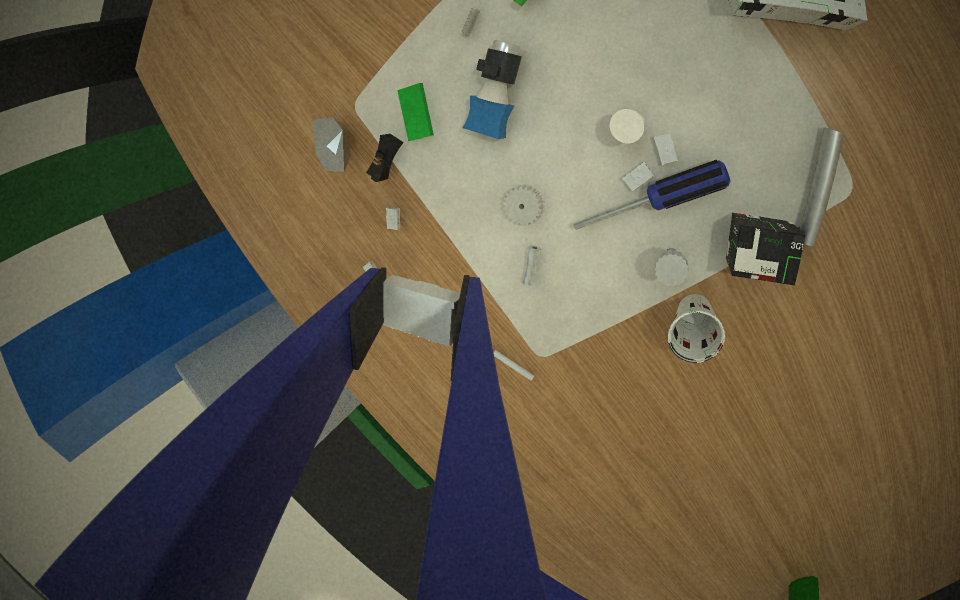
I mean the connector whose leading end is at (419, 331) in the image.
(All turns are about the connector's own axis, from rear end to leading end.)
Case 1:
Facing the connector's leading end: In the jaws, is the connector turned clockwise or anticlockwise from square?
Anticlockwise

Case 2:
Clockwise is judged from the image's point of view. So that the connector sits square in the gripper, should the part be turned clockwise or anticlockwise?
Anticlockwise

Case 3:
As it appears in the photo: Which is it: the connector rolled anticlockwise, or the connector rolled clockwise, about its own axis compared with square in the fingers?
Clockwise
